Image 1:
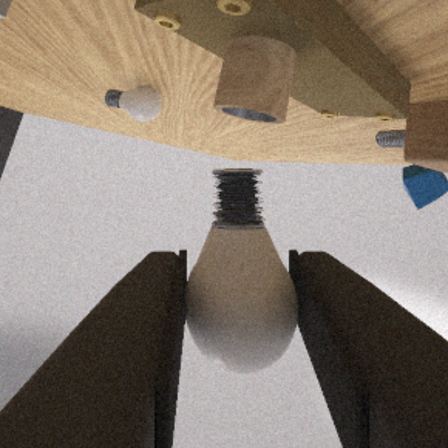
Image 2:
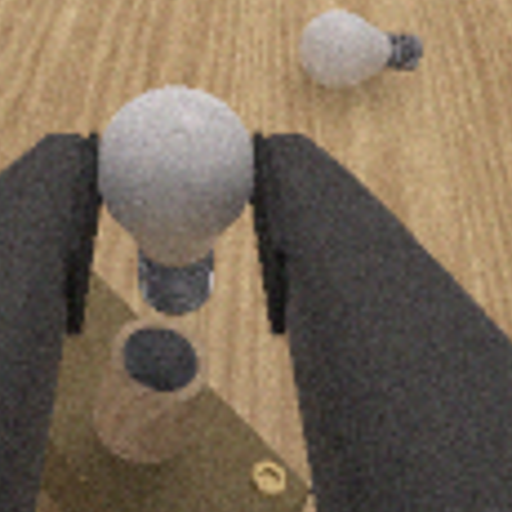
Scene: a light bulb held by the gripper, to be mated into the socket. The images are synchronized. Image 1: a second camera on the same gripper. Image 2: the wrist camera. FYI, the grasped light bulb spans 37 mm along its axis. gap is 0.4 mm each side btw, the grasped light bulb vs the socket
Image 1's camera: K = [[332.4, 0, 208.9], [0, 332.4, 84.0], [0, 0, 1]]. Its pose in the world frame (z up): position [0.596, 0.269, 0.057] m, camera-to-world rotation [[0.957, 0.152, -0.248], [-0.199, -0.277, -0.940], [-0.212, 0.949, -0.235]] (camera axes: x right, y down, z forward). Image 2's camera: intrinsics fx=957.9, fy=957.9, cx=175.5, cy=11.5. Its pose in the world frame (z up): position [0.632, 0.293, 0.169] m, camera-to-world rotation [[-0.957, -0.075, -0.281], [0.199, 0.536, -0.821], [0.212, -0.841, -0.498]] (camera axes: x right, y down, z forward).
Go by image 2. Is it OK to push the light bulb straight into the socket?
Not yet. Swing the light bulb's tail end 11° right and 6° away from the camera, pivoting on its leading end. Shift the light bulb 0.9 mm right and 3.6 mm towards the camera. Then push it straight in.
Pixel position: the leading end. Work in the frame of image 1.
(237, 169)
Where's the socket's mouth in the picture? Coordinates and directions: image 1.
(248, 114)
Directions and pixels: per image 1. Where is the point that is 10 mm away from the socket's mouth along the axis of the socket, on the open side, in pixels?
(240, 159)
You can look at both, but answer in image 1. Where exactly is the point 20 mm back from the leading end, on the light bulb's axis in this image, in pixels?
(239, 267)
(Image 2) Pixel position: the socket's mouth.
(160, 358)
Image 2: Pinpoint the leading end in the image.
(175, 287)
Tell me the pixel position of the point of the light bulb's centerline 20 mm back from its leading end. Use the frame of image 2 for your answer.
(175, 197)
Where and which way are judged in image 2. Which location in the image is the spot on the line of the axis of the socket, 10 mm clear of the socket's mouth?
(173, 315)
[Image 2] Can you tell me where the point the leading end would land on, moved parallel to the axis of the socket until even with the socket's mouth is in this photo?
(160, 339)
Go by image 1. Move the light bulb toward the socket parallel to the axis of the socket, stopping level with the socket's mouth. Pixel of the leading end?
(247, 117)
